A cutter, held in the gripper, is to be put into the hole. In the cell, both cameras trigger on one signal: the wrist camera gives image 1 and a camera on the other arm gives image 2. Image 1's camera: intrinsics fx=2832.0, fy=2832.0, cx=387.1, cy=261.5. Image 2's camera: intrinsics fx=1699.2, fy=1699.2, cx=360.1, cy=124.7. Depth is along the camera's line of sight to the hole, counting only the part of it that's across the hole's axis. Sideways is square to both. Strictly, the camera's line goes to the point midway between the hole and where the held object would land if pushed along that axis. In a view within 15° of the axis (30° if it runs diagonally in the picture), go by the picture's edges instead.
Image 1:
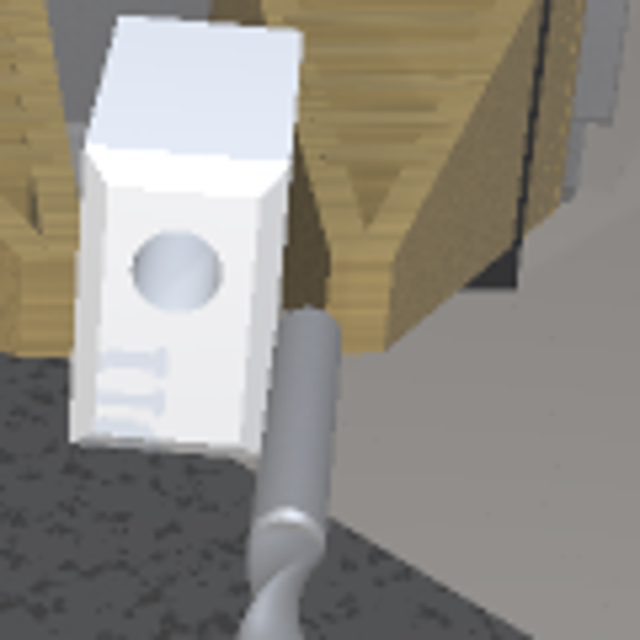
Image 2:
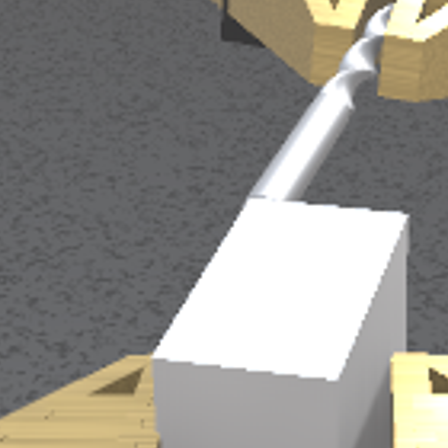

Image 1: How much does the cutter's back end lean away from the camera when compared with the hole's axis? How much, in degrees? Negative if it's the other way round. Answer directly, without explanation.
0.9
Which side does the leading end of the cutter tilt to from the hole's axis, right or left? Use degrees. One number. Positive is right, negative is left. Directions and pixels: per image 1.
1.0
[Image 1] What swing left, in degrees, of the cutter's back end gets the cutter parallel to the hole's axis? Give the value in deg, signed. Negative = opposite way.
-1.0
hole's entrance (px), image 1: (176, 272)
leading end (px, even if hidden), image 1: (308, 334)
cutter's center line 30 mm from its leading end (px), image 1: (282, 592)
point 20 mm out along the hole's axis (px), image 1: (152, 415)
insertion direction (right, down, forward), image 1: [0.00, -0.41, 0.91]
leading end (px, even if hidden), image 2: (261, 217)
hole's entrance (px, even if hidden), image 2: (334, 275)
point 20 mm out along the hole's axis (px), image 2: (383, 174)
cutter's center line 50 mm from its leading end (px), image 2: (383, 29)
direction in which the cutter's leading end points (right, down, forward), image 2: [-0.23, 0.39, -0.89]
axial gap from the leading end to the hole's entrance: 8.3 mm
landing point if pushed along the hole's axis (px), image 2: (235, 261)
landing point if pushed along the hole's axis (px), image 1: (312, 278)
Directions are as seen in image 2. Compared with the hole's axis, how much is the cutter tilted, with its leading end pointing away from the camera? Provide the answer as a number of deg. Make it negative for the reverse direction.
-0.3
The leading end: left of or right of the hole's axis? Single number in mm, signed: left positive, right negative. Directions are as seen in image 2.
8.0
